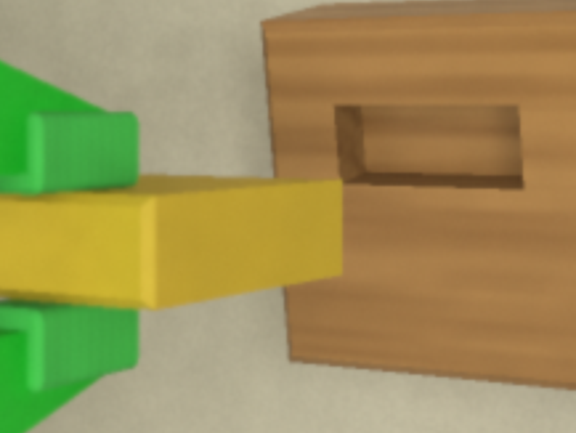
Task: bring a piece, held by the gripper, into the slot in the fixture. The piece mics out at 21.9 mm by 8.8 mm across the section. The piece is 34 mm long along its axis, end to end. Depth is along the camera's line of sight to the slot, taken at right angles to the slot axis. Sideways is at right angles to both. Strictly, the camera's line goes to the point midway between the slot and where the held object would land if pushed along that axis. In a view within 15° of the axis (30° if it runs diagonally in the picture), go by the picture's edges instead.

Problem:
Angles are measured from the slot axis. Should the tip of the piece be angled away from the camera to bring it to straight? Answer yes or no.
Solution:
no

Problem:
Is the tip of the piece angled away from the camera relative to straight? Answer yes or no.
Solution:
yes

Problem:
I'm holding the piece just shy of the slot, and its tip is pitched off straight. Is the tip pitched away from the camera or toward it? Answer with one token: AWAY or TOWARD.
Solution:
AWAY

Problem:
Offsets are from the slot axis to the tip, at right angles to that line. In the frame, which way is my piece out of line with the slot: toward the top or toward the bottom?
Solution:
top

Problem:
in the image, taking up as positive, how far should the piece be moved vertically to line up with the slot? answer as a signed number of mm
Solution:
-0.9 mm

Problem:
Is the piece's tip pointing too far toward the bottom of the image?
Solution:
Yes

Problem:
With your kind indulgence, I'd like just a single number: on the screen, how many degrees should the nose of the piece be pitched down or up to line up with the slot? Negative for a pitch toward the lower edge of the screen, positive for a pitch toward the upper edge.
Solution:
+9°

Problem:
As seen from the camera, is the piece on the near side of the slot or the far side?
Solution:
far

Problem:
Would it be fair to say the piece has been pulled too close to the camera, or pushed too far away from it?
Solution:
pushed
